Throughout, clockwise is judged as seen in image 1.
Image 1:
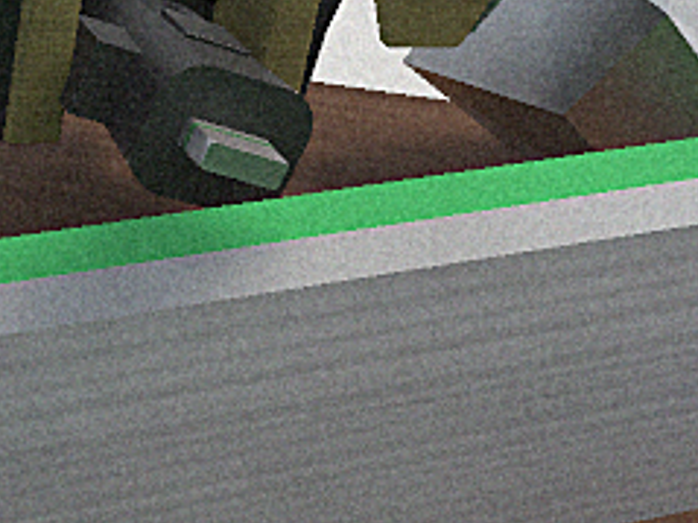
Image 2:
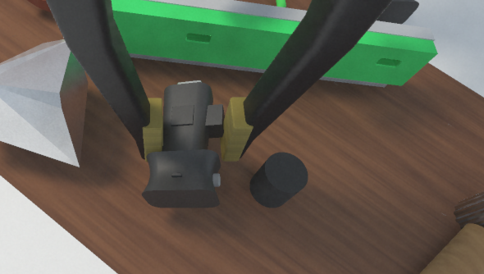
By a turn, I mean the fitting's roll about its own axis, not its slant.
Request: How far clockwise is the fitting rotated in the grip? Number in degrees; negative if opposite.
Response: 16
